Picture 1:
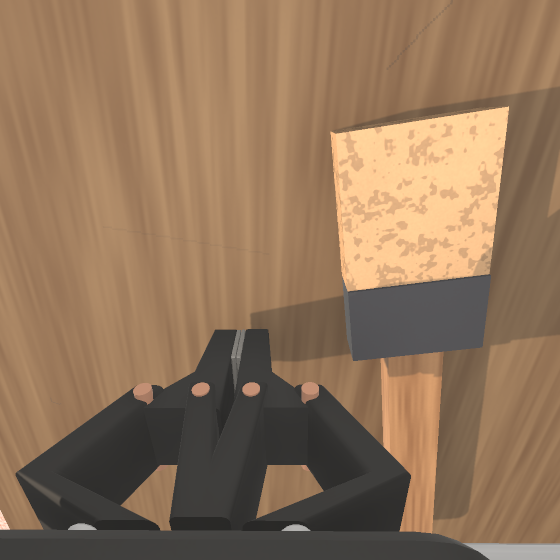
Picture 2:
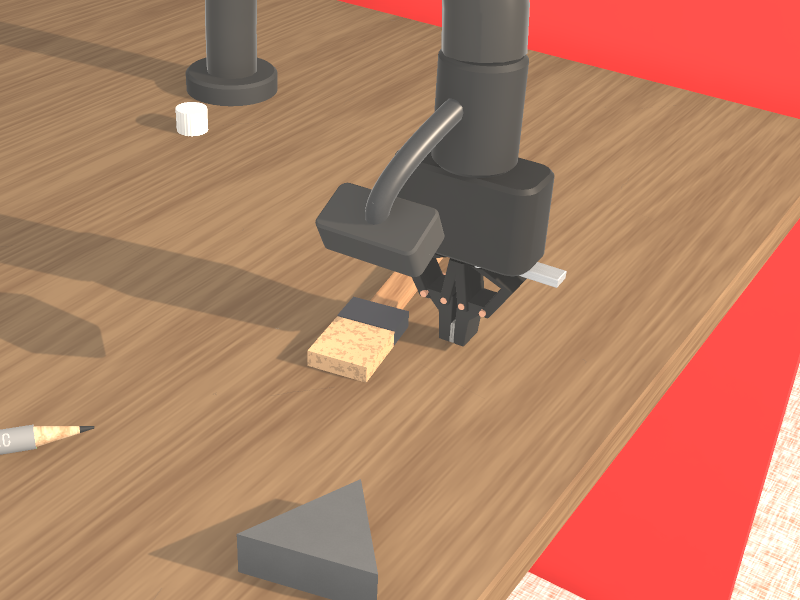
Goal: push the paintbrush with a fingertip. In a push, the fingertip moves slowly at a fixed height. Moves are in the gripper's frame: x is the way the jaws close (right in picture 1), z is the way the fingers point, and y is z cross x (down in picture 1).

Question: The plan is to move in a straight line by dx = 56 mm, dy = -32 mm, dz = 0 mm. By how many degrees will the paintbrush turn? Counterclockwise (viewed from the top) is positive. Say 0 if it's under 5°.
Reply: -18

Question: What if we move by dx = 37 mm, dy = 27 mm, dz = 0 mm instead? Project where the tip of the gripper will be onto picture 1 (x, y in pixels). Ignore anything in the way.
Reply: (342, 410)

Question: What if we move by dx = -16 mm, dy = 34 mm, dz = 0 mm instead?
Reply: (209, 424)

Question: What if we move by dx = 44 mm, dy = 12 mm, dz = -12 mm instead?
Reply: (371, 403)
